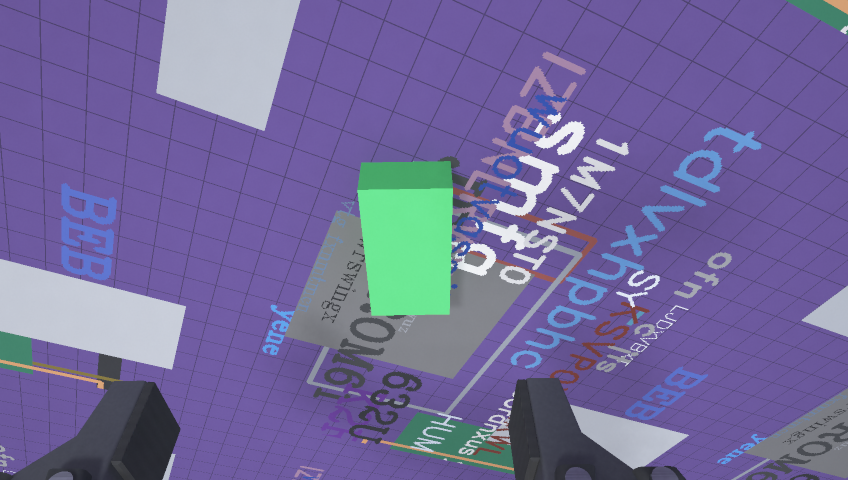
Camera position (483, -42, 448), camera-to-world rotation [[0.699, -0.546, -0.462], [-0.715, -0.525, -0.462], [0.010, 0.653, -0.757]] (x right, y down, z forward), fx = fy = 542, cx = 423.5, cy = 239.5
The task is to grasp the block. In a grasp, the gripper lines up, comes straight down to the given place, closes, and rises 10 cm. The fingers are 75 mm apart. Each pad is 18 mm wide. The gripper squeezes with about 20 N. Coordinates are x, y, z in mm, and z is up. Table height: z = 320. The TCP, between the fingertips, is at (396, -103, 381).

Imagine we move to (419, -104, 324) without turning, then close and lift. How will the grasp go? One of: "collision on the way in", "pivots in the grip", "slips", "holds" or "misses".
holds

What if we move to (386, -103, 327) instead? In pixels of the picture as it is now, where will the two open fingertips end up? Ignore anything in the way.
(216, 259) and (462, 257)
